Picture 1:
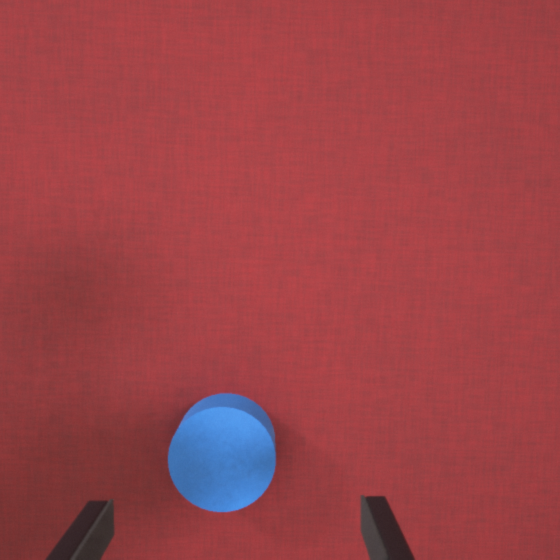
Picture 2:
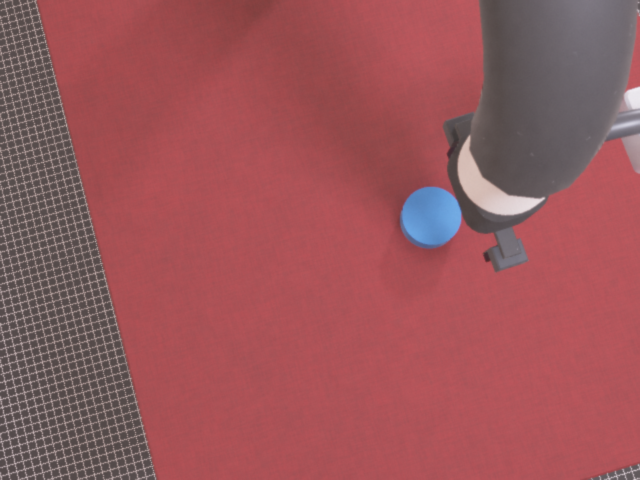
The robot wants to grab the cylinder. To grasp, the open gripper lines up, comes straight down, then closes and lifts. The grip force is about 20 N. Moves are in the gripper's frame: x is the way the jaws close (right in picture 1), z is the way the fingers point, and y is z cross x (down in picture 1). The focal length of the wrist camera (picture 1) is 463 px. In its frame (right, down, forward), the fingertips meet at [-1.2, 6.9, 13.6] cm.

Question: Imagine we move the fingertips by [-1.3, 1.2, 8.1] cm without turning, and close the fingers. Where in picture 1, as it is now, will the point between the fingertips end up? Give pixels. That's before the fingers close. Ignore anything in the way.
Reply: [222, 442]

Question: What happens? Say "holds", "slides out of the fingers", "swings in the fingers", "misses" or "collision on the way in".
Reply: holds

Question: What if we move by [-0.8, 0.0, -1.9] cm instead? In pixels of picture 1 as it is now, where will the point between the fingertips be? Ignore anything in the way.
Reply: [199, 557]

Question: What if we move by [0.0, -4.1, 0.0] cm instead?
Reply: [236, 375]

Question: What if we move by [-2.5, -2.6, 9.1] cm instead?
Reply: [199, 358]
